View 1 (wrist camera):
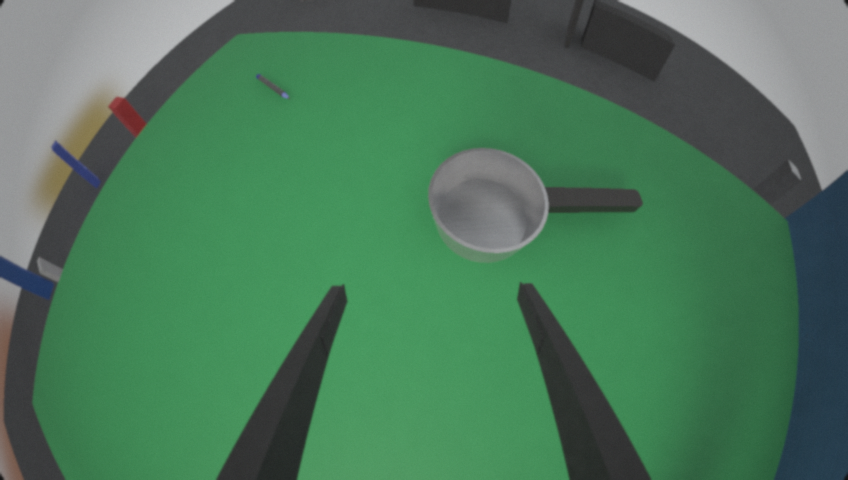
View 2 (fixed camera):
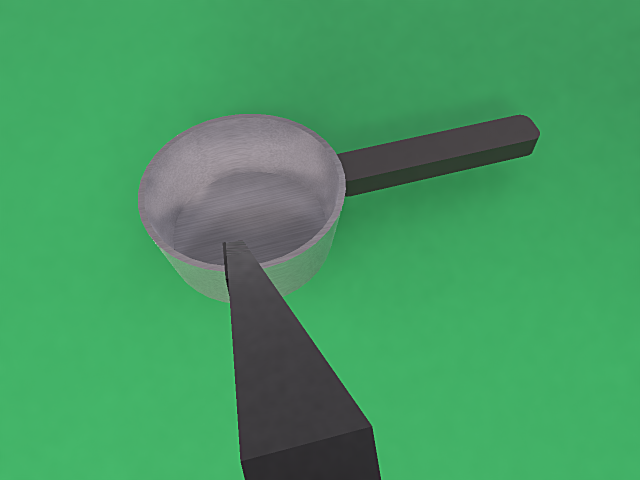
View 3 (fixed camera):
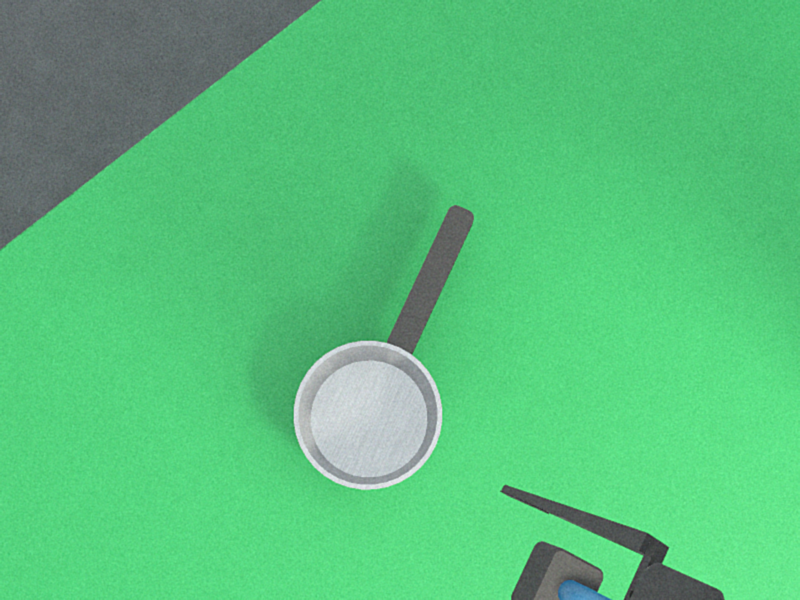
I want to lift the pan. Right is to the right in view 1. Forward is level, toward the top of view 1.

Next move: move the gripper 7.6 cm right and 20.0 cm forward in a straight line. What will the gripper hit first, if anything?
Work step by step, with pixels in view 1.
Path of the gripper's tip: (432, 293) to (516, 55)
Height above the table: 14.0 cm to 14.0 cm
Nothing is in the way.
Answer: Nothing
